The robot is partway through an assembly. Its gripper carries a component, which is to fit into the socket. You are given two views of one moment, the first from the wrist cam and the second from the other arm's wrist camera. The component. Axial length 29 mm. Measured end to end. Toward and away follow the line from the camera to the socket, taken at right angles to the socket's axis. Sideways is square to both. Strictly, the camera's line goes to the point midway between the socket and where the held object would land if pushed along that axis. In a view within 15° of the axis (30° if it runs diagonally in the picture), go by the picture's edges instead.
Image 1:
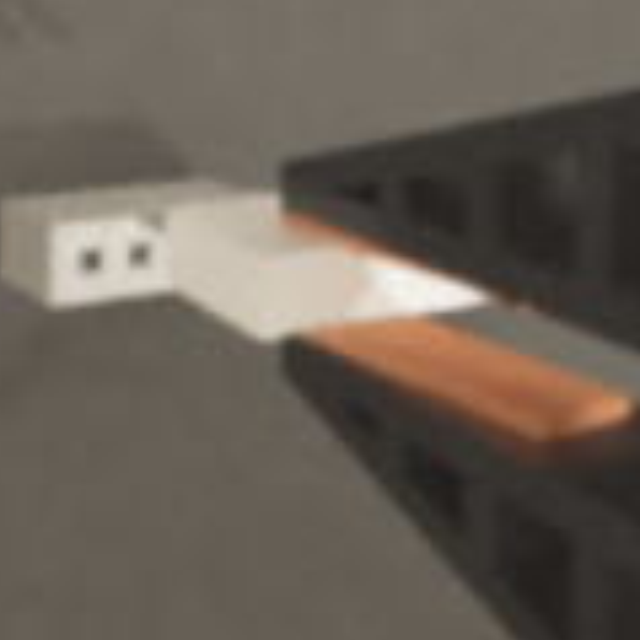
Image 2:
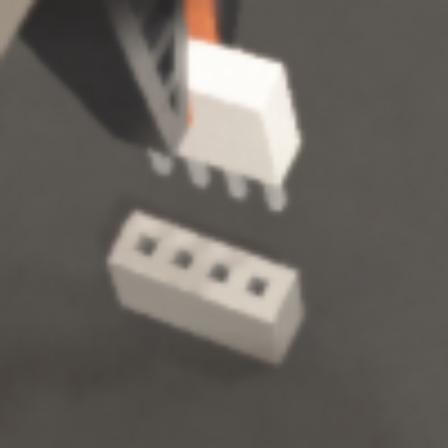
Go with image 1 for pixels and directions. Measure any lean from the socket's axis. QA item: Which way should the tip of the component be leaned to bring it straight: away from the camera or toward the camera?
The tip should be leaned 2.4° toward the camera.
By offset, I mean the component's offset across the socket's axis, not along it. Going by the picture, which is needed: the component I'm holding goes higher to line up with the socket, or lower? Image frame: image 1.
lower
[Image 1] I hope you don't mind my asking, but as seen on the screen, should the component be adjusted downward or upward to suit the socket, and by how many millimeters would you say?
Downward, 6.1 mm
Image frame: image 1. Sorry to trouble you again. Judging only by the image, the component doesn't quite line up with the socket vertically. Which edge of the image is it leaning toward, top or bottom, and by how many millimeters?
Top, 6.1 mm
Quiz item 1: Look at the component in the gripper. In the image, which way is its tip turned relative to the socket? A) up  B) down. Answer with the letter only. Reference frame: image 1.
A
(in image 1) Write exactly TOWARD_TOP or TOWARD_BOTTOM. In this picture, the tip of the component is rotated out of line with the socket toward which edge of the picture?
TOWARD_TOP
